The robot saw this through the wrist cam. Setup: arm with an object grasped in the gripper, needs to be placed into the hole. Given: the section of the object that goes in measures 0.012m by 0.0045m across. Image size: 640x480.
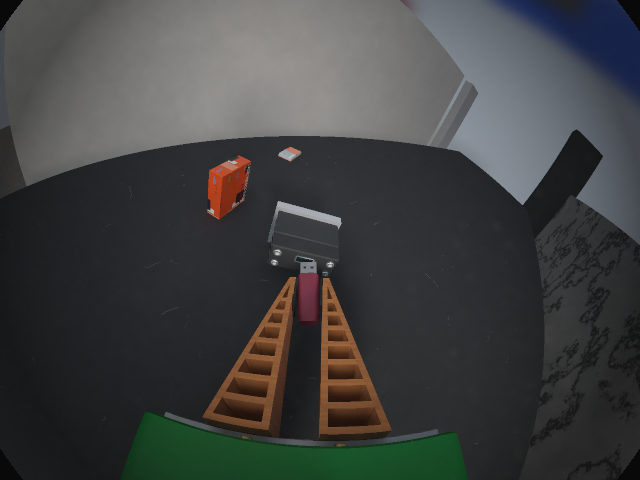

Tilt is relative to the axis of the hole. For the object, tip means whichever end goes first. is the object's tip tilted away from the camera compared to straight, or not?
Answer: no
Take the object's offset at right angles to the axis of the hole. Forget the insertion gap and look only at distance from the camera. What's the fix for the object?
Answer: Move it toward the camera.
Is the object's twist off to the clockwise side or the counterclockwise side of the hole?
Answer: counterclockwise
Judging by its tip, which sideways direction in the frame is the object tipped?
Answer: Left
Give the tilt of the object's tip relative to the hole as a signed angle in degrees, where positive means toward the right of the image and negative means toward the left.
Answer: -2°
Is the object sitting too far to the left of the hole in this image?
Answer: No
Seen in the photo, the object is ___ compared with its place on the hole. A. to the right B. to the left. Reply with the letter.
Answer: A
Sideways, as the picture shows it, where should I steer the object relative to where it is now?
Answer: Further left
